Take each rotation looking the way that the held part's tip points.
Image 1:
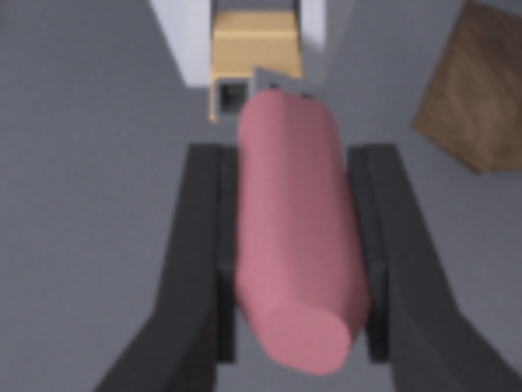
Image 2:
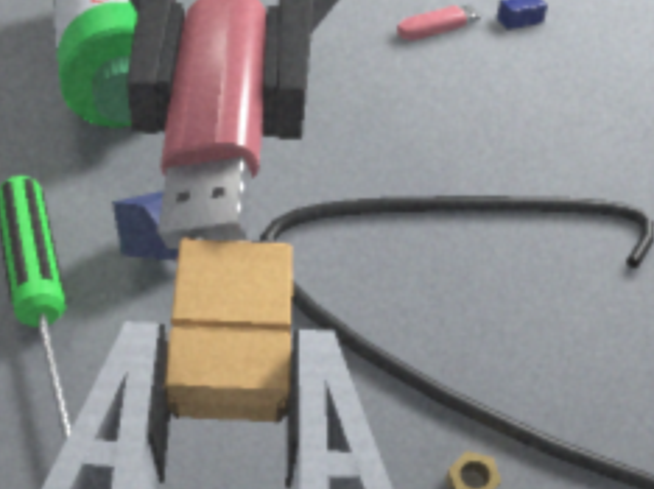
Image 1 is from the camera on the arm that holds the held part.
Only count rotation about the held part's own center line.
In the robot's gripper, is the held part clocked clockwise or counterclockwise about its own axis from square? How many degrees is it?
clockwise, 17°
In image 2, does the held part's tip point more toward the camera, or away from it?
toward
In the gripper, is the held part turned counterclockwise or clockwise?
clockwise
